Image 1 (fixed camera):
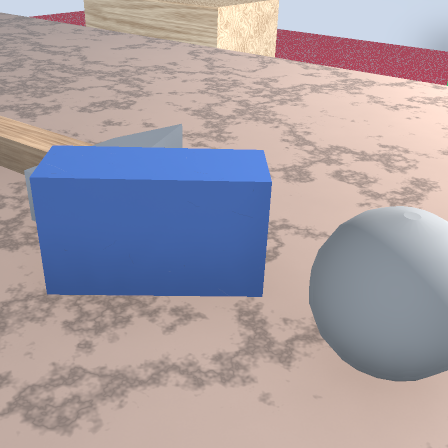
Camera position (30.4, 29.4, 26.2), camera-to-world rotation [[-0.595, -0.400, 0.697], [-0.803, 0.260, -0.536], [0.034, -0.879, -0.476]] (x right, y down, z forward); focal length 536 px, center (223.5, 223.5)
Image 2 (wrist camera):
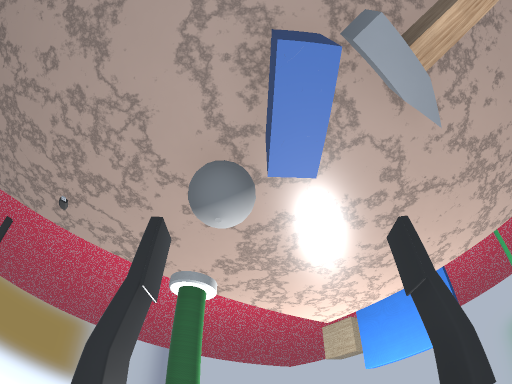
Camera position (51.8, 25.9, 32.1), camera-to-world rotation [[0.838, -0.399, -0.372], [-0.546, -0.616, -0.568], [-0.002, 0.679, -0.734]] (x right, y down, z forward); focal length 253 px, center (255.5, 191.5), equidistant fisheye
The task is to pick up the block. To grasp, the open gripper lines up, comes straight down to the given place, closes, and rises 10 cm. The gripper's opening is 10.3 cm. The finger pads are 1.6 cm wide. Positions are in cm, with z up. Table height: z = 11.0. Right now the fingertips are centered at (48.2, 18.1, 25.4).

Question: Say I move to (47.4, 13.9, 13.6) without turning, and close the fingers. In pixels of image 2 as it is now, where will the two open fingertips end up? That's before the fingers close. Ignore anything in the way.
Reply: (229, 153) and (343, 155)

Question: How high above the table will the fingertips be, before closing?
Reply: 2.6 cm

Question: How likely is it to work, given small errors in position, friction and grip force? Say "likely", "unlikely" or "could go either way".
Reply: likely

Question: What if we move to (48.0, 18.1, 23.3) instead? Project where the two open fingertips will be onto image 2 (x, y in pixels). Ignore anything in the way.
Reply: (174, 198) and (374, 198)

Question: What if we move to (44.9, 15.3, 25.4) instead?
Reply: (166, 272) and (345, 273)

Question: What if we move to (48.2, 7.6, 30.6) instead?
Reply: (285, 378) and (423, 354)

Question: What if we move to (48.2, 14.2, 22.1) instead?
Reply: (227, 221) and (384, 219)

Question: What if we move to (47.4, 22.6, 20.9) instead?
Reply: (122, 119) and (322, 114)

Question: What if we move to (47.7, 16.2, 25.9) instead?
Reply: (186, 261) and (390, 257)

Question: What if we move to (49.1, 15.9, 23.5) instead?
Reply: (218, 218) and (400, 216)
